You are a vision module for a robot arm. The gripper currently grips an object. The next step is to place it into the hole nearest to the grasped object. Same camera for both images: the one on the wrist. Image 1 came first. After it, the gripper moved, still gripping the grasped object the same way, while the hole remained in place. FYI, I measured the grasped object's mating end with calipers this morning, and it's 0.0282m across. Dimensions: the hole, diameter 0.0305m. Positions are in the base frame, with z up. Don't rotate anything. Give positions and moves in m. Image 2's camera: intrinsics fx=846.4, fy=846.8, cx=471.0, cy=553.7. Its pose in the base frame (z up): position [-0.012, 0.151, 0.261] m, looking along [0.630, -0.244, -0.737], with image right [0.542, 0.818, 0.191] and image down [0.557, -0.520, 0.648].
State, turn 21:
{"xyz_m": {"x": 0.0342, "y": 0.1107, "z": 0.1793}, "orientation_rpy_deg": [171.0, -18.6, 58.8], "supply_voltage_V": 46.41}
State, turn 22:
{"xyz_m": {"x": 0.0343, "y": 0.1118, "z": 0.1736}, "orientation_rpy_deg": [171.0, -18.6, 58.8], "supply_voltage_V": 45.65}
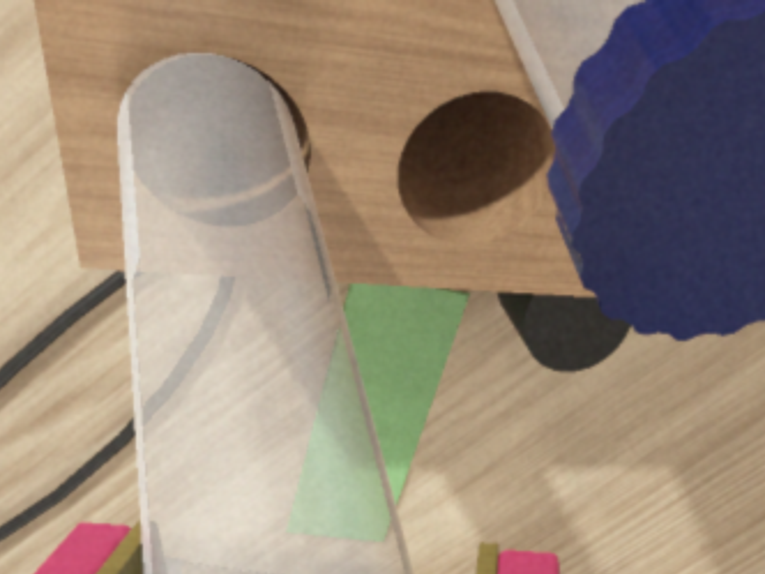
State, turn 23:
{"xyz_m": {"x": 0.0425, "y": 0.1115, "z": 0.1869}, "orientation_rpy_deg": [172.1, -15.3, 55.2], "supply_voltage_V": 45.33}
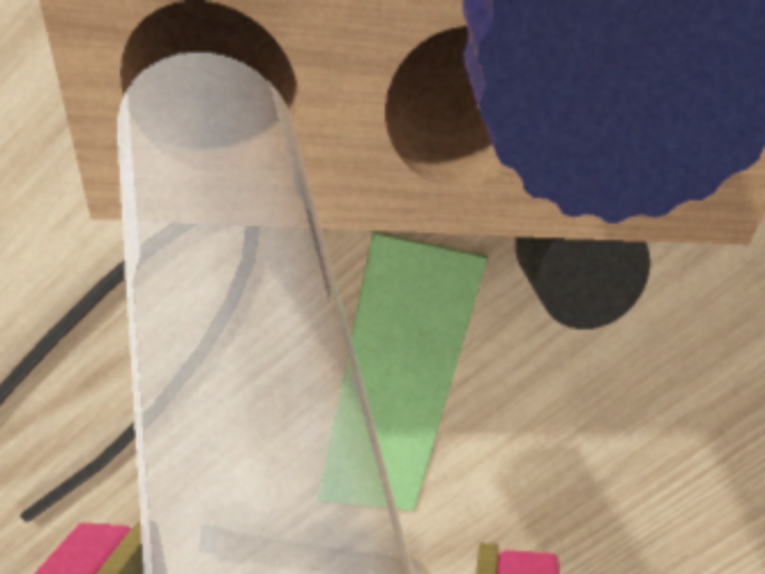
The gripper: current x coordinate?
0.0425

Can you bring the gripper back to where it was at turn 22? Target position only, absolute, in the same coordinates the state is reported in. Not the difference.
{"x": 0.0343, "y": 0.1118, "z": 0.1736}

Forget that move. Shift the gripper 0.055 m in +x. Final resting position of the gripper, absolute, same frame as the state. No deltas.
{"x": 0.0975, "y": 0.1115, "z": 0.1869}
